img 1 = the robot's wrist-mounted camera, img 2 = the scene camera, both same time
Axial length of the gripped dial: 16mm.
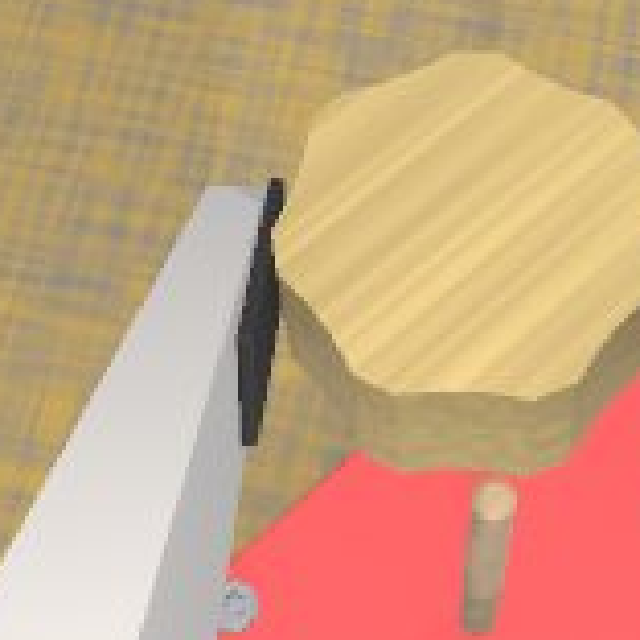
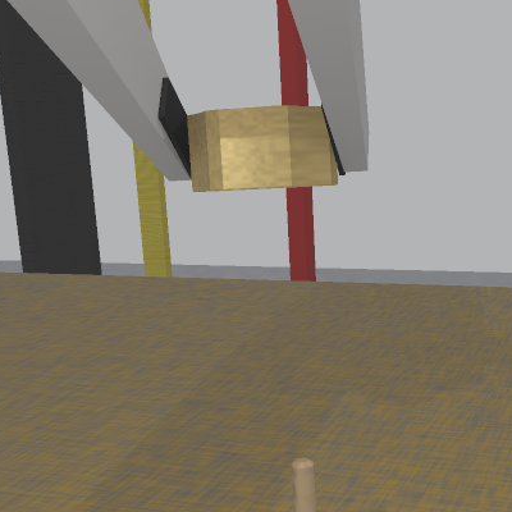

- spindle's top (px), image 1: (494, 496)
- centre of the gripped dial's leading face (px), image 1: (470, 307)
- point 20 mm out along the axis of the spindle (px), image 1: (501, 442)
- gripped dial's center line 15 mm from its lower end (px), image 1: (471, 222)
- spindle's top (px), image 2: (302, 460)
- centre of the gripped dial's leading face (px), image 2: (267, 188)
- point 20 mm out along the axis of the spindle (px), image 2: (298, 377)
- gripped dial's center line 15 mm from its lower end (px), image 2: (262, 115)
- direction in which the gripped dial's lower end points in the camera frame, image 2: [0.05, 0.98, 0.19]
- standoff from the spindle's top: 62 mm
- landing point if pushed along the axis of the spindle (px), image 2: (282, 462)
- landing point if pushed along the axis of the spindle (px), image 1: (454, 507)

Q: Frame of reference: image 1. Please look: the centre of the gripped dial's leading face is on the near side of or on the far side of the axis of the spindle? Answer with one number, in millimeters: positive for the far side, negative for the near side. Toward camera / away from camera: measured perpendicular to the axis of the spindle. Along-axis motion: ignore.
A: -2

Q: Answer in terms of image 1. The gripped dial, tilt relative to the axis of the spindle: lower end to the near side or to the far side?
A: near side

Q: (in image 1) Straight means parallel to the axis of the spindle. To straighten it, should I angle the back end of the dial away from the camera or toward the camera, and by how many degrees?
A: Toward the camera, 5 degrees

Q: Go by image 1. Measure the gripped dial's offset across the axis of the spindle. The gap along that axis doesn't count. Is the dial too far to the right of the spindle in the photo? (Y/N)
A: N

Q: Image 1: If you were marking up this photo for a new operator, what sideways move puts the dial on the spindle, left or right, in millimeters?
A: Right, 4 mm
